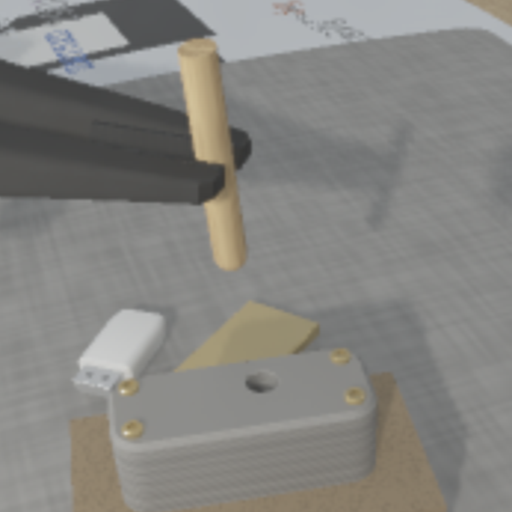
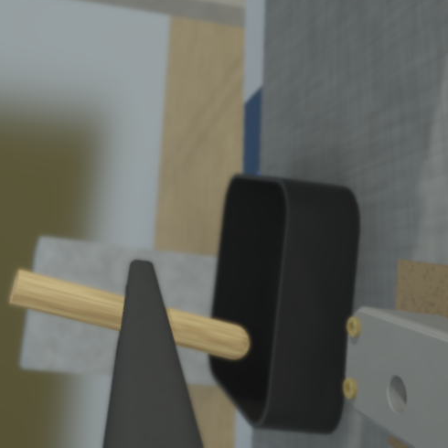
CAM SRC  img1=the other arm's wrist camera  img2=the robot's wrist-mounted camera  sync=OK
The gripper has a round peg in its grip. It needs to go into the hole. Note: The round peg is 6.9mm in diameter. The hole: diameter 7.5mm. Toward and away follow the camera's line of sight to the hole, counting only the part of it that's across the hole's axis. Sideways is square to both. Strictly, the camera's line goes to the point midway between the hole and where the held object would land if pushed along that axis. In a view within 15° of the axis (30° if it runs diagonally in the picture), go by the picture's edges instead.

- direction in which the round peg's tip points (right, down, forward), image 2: [0.94, 0.30, 0.18]
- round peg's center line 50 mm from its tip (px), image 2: (18, 287)

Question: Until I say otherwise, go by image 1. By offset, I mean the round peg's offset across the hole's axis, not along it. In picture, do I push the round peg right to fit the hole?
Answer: Yes

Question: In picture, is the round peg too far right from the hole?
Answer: No
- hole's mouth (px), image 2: (396, 394)
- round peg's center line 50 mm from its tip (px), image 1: (197, 52)
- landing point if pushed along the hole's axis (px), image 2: (411, 361)
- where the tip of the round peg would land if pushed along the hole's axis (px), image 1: (244, 407)
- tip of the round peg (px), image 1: (232, 266)
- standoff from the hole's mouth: 37.7 mm
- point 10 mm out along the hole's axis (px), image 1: (259, 347)
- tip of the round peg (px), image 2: (247, 345)
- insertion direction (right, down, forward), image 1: [0.02, 0.75, 0.66]

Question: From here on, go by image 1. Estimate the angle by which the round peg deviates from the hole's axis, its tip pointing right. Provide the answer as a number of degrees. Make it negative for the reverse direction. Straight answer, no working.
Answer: +3

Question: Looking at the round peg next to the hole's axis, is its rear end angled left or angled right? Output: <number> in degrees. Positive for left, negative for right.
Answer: +3

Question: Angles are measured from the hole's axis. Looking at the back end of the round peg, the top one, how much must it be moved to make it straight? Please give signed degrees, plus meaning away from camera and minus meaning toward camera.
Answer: +9°

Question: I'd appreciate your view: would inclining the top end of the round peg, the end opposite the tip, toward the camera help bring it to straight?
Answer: No
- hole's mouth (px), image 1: (261, 381)

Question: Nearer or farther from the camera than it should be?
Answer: nearer

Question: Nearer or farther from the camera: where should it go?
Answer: farther
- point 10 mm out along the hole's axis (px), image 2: (354, 390)
